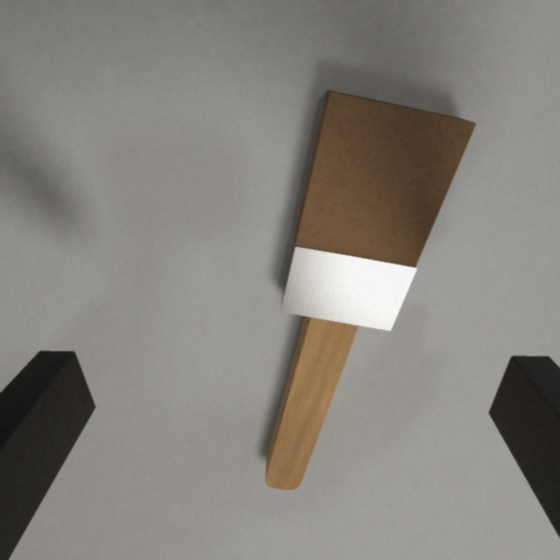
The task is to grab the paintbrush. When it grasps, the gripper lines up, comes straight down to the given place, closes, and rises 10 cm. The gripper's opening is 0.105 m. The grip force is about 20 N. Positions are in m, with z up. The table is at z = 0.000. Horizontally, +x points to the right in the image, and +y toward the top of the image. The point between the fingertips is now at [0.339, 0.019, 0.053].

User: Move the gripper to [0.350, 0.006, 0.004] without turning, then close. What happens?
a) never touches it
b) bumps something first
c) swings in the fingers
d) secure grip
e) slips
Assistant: d
